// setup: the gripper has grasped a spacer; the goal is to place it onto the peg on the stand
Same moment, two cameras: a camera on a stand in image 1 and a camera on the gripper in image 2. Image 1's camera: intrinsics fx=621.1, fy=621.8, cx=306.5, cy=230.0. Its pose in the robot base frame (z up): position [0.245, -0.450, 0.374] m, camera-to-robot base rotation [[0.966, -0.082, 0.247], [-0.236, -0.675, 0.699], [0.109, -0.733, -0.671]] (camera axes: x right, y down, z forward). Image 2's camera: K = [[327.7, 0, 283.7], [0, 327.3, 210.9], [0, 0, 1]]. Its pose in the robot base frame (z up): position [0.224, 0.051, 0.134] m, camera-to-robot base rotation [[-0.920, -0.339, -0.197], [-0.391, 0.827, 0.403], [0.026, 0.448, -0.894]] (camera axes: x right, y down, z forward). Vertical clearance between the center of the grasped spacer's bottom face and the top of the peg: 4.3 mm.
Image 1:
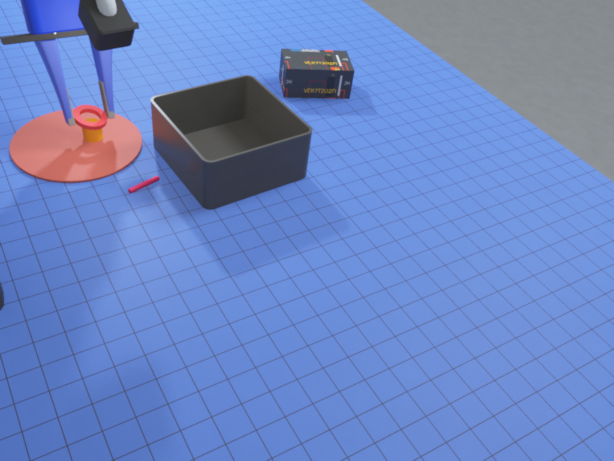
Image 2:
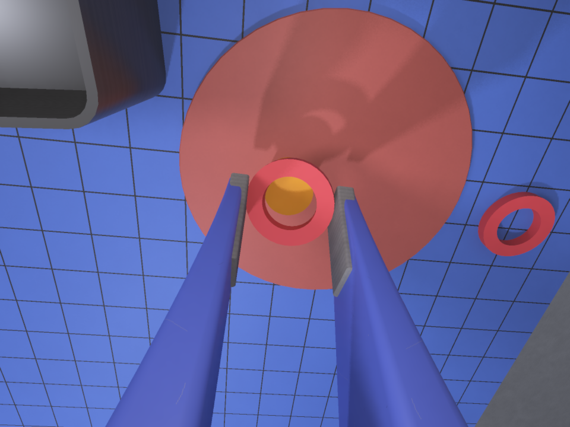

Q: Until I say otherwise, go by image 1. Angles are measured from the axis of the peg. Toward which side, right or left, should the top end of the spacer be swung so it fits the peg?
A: left
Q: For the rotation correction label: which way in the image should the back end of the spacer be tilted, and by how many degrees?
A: Left, 13°
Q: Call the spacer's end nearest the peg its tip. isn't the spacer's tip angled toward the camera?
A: no
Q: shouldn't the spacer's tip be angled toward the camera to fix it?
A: yes
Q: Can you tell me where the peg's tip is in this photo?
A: (91, 123)
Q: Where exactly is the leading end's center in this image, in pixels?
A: (89, 119)
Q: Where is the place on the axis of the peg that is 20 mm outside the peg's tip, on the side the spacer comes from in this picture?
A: (88, 105)
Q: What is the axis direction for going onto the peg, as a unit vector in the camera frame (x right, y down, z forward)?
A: [-0.11, 0.73, 0.67]
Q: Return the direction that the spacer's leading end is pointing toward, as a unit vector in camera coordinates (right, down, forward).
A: [-0.36, 0.65, 0.66]
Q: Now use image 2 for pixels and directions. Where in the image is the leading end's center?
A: (290, 200)
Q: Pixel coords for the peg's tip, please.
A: (288, 193)
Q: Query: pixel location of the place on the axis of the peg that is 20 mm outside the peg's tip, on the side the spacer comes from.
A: (291, 217)
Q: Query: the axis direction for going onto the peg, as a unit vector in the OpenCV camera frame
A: [-0.03, -0.45, 0.89]
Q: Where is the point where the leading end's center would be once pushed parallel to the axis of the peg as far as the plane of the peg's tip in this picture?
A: (290, 196)
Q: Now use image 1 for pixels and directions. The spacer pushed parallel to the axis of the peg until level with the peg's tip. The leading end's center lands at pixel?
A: (90, 123)
